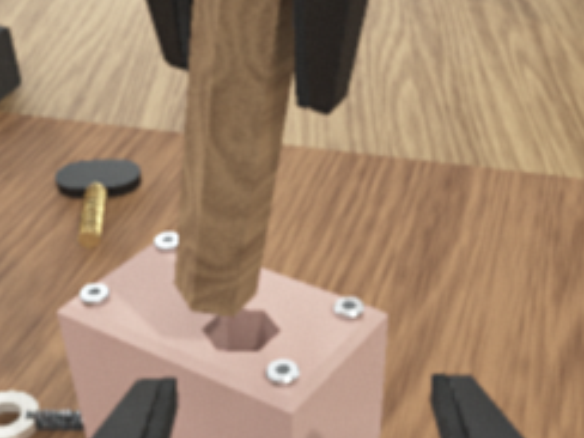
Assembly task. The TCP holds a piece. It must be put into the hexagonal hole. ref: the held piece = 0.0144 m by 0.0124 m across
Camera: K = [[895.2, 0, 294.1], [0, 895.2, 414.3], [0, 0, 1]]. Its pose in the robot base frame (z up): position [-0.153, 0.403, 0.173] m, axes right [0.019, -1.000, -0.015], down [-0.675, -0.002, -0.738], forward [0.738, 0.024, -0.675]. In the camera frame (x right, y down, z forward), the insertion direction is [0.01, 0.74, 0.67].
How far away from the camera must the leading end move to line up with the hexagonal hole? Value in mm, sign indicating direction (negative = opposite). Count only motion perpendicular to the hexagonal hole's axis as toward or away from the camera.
4
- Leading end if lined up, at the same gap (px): [237, 277]
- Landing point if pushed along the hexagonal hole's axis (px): [220, 343]
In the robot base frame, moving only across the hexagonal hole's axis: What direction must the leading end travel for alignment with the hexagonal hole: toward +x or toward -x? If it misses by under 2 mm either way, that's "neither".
+x
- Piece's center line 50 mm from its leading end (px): [248, 9]
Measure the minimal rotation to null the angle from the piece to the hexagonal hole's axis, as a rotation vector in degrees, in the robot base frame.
[-10, 8, 0]
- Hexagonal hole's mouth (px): [241, 329]
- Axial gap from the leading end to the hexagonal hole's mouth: 11 mm
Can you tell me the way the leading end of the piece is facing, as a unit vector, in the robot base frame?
[0.13, 0.17, -0.98]
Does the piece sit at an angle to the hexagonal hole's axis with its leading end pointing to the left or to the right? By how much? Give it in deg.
Left, 9 degrees
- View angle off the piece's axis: 47 degrees
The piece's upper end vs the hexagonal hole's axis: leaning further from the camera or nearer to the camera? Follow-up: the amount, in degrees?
Nearer, 9 degrees
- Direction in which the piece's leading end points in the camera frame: [-0.15, 0.63, 0.76]
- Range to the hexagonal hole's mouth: 16.7 cm
